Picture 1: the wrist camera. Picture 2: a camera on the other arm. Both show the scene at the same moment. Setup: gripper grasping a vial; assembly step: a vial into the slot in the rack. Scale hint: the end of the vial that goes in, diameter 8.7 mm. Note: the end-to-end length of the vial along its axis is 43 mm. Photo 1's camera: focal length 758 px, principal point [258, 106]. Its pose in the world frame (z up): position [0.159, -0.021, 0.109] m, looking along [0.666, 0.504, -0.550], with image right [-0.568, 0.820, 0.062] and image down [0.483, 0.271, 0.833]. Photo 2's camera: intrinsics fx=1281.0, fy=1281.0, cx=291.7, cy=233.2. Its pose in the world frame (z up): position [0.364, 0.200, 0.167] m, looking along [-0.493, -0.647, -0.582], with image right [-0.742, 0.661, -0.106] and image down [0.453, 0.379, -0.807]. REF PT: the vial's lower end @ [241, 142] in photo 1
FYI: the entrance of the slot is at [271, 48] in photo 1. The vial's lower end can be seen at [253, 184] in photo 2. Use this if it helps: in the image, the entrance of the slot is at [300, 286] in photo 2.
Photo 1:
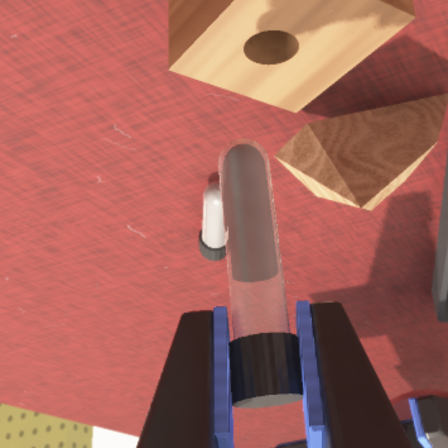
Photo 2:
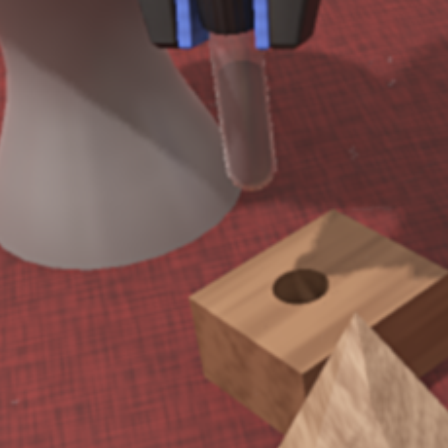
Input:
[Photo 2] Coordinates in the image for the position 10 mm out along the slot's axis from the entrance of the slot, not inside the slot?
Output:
[295, 243]
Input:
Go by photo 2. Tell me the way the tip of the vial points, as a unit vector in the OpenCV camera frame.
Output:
[0.08, 0.76, 0.64]
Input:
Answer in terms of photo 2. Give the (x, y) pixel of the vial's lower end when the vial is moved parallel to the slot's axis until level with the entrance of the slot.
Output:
[267, 279]
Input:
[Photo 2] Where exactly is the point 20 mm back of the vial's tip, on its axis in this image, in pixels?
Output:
[241, 91]
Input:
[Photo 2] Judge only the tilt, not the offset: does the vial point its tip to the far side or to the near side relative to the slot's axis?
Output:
Far side
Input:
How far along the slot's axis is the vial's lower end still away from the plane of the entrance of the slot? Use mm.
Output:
21.4 mm
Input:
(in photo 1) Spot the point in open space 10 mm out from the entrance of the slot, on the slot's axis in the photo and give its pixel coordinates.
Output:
[275, 90]
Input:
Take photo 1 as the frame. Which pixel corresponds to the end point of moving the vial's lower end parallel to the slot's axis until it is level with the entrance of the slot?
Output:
[235, 45]
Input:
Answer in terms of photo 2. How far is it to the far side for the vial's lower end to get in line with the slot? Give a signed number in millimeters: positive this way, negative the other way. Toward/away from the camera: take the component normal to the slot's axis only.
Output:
-3.6
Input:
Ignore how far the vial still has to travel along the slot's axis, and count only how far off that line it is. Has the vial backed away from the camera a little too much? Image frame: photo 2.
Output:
Yes
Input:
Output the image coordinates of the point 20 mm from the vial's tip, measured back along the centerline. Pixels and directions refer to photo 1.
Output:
[253, 252]
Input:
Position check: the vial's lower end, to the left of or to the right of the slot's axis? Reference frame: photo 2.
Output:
Left
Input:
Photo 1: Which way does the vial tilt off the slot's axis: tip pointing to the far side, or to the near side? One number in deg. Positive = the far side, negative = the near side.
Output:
-4
